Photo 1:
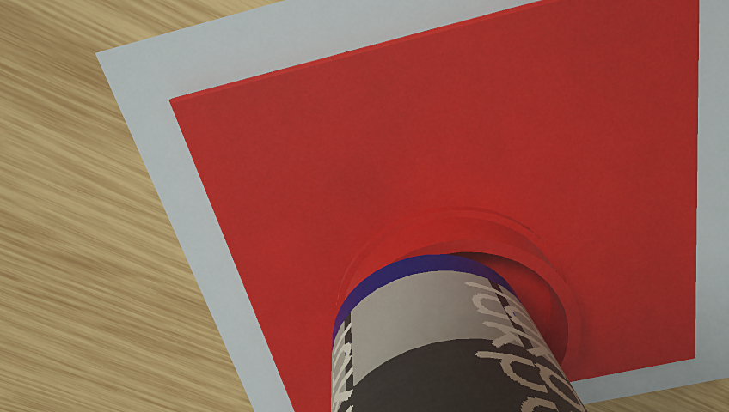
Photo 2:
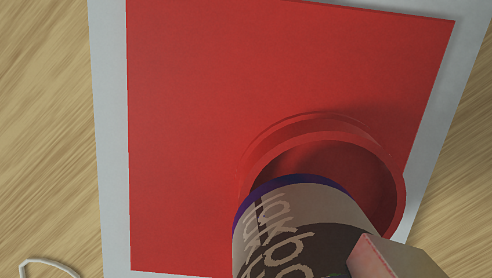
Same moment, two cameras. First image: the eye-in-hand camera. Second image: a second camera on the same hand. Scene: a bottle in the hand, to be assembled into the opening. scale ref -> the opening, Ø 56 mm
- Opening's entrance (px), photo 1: (460, 346)
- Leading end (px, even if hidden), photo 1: (427, 332)
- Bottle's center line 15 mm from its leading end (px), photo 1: (438, 376)
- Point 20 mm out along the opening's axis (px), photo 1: (477, 405)
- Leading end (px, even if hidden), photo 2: (295, 228)
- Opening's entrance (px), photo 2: (321, 209)
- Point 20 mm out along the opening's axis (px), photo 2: (335, 245)
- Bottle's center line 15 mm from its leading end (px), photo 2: (304, 255)
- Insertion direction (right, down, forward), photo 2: [0.00, -0.37, 0.93]
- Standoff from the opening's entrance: 3.2 mm
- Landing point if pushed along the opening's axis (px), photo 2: (294, 222)
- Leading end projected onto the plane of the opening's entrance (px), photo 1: (425, 324)
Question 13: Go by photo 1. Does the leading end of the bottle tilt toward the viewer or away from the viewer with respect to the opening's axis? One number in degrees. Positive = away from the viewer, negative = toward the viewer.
-3
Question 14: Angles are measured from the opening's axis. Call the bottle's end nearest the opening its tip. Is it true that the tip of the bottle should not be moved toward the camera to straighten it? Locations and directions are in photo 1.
Yes
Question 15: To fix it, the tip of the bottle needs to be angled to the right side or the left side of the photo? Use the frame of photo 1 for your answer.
It needs to be angled to the right side.
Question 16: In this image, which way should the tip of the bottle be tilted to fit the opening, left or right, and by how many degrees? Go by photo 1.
Right, 2 degrees
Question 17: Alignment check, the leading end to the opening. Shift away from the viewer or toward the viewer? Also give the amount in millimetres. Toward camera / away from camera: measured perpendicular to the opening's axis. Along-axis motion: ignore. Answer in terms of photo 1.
9.1 mm away
